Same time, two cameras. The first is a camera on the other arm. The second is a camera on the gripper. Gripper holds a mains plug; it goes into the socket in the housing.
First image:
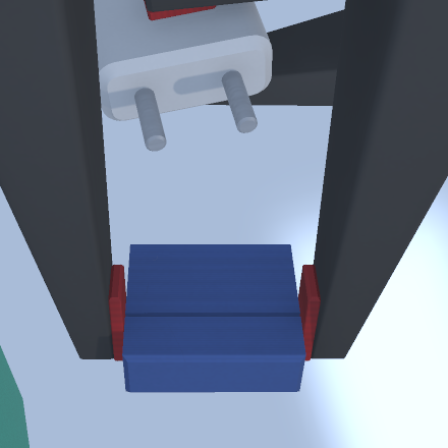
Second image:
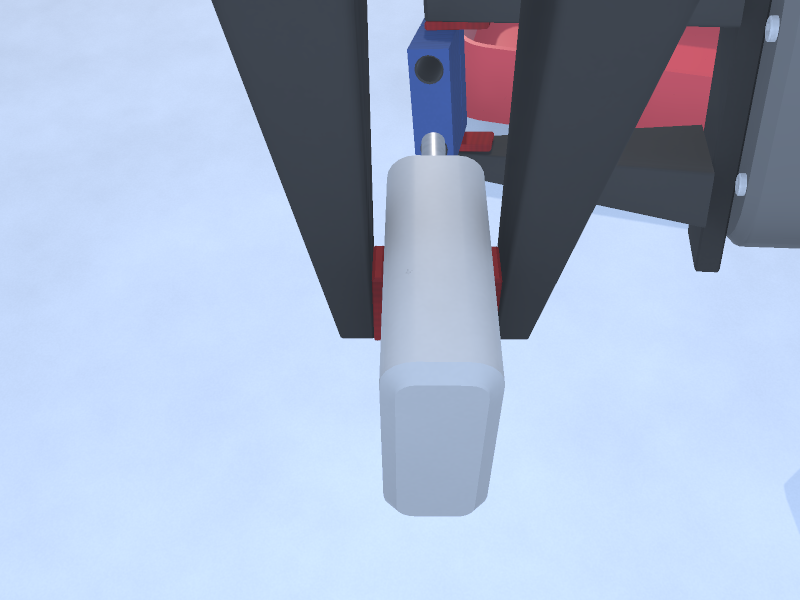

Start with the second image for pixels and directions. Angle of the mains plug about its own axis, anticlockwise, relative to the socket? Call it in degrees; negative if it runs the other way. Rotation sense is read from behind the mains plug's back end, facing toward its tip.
-5.8

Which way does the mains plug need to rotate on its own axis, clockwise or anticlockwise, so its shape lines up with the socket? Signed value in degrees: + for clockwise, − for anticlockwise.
-5.8

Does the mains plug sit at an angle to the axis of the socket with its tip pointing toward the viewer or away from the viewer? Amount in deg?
6.7° toward

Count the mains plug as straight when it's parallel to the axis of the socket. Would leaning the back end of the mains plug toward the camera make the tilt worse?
No

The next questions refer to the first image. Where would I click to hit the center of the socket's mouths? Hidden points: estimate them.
(209, 263)

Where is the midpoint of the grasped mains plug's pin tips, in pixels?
(202, 135)

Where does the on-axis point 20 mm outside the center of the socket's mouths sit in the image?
(207, 193)

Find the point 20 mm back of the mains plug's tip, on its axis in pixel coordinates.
(183, 72)

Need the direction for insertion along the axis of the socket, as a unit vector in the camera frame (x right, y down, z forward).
[0.00, 0.73, -0.68]

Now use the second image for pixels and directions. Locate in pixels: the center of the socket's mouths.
(431, 110)

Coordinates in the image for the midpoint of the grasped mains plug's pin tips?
(431, 181)

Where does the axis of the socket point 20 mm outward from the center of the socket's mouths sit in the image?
(416, 149)

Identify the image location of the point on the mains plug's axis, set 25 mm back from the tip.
(434, 272)

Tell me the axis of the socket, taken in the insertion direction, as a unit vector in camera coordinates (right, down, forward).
[0.19, -0.60, 0.78]

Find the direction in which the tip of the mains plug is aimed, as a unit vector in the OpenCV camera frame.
[0.01, -0.73, 0.68]

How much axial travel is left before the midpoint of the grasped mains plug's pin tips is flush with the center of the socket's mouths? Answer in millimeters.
32.2 mm

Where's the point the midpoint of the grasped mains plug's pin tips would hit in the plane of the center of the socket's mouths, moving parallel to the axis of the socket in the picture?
(454, 115)

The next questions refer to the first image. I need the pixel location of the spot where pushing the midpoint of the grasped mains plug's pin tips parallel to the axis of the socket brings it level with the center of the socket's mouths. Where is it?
(204, 242)
